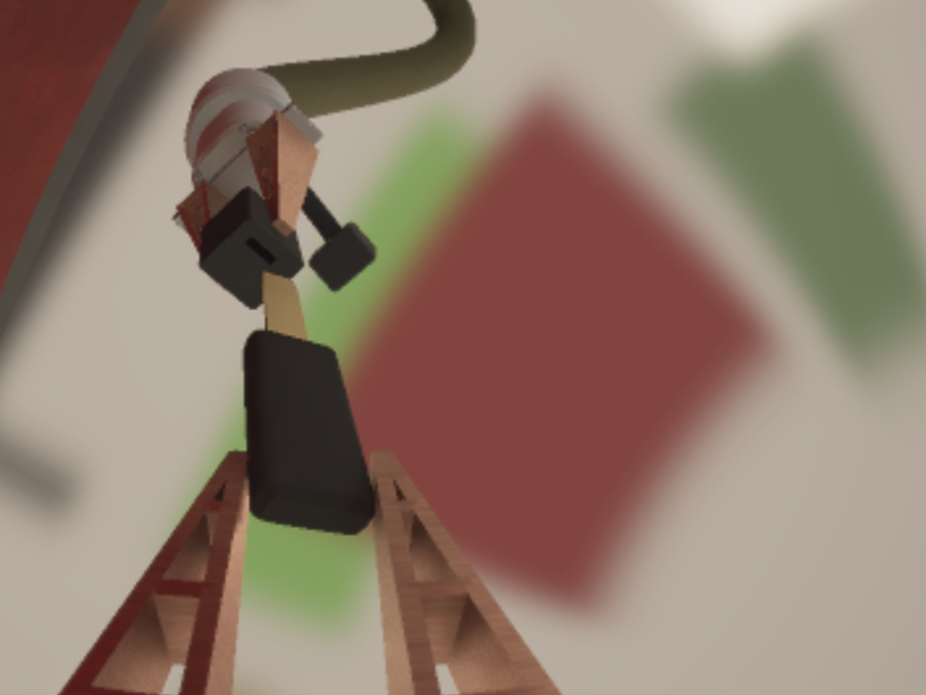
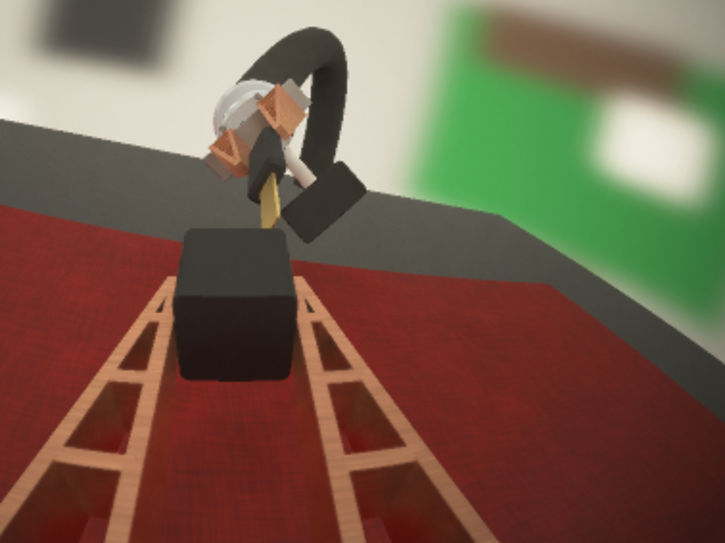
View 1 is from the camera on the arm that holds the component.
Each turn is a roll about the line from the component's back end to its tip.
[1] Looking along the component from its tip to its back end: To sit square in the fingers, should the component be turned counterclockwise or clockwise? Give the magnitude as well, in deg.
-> Clockwise, 21 deg

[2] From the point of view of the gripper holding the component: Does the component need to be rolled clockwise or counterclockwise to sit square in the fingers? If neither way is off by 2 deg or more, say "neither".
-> Counterclockwise

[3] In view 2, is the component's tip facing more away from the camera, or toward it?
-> Toward

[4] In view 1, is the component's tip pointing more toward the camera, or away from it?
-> Away

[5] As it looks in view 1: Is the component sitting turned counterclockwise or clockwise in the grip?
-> Clockwise
